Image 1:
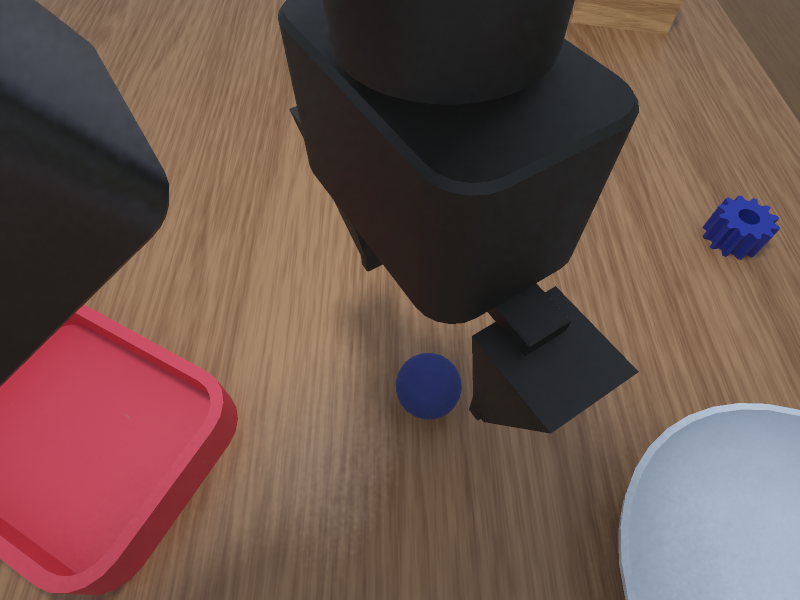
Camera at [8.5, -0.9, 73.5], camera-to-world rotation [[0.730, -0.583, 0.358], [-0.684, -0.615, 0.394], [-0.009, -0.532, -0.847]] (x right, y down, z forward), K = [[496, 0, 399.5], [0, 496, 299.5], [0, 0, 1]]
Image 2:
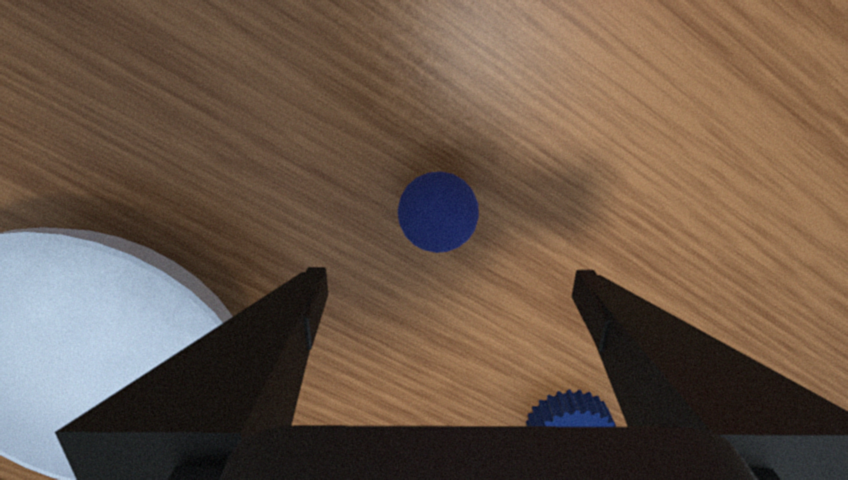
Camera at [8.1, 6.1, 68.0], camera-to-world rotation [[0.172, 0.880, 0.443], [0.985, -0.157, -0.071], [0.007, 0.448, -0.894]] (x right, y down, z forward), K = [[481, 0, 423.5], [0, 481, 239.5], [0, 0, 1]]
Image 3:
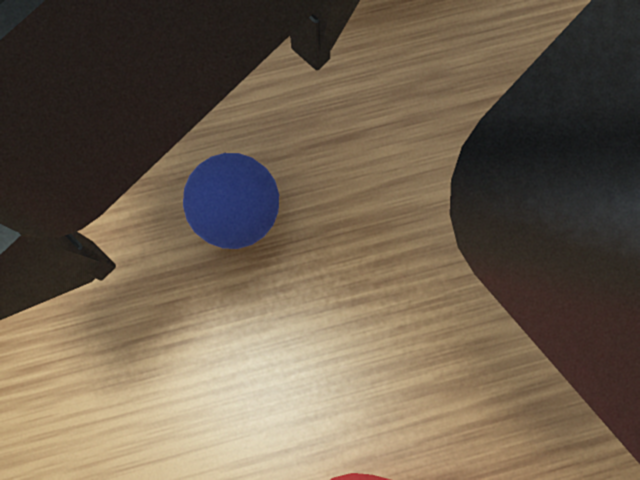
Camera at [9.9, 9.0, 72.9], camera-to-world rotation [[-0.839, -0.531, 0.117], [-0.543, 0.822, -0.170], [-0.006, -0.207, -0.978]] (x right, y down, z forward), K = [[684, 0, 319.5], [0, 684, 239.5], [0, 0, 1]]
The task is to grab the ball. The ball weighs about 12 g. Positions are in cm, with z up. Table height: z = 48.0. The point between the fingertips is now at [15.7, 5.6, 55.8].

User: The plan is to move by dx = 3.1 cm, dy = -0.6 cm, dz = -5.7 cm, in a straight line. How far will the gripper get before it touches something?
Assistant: All the way

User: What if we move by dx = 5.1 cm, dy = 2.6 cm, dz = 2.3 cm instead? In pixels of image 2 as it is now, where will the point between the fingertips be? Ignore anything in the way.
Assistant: [566, 454]

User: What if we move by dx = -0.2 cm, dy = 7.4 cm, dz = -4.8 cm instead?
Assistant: [637, 179]

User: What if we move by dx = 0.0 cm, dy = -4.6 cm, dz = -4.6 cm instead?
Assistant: [328, 237]

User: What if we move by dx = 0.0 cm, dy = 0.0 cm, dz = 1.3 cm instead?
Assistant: [453, 306]
